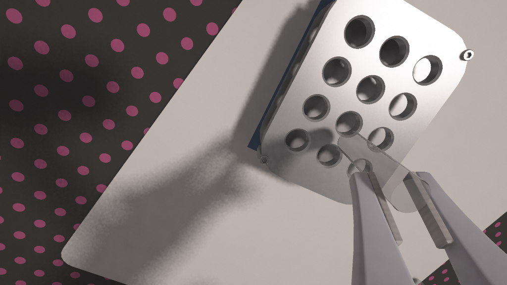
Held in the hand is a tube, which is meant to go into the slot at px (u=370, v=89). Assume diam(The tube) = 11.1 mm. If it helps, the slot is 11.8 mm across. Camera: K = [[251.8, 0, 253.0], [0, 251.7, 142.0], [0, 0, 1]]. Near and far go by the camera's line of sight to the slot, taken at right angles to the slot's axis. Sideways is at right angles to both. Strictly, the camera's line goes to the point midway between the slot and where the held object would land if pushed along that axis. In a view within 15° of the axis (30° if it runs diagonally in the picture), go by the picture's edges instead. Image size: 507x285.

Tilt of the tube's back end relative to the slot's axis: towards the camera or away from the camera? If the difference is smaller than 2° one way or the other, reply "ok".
ok
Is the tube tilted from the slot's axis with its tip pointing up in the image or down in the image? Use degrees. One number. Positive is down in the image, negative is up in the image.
0
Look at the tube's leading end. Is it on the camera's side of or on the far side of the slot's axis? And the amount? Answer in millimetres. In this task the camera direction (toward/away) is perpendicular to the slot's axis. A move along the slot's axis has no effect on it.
0 mm
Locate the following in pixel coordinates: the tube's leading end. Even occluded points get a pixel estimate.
(348, 141)
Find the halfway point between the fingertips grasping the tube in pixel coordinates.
(388, 175)
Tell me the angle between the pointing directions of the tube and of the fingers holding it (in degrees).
27°
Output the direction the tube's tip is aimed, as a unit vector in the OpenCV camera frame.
[-0.01, -0.33, 0.94]
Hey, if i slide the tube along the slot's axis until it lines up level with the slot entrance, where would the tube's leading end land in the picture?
(340, 134)
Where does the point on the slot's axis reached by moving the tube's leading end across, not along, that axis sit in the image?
(382, 93)
